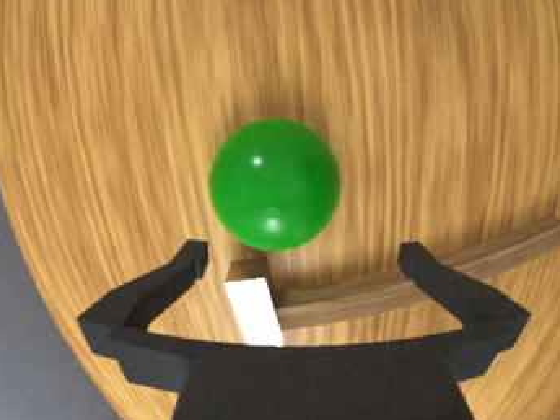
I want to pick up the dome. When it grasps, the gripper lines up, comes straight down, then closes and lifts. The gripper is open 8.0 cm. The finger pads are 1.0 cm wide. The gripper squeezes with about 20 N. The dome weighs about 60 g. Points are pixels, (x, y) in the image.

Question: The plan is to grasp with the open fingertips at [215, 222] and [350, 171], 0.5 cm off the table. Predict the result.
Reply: It's held firmly, and lifts cleanly.
